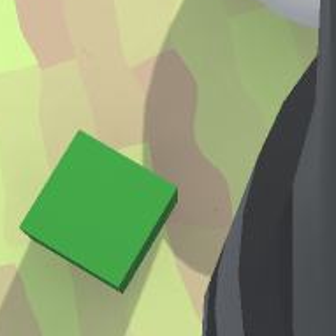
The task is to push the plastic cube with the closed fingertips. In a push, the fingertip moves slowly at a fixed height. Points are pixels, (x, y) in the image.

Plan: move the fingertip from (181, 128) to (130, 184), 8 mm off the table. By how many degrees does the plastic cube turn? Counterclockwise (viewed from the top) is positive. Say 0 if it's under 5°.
0
